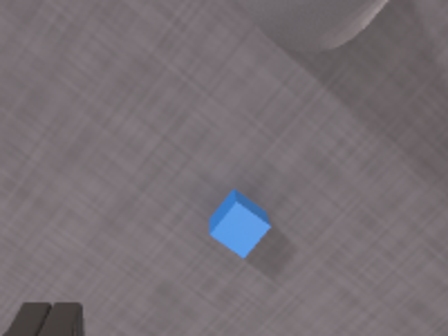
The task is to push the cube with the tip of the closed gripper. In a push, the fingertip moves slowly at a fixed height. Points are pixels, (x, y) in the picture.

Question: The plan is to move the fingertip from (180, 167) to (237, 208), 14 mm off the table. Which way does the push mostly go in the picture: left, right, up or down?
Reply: right

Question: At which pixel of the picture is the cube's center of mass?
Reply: (238, 222)

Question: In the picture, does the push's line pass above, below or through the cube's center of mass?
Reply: Above it

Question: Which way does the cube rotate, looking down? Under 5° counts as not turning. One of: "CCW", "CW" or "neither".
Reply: CW
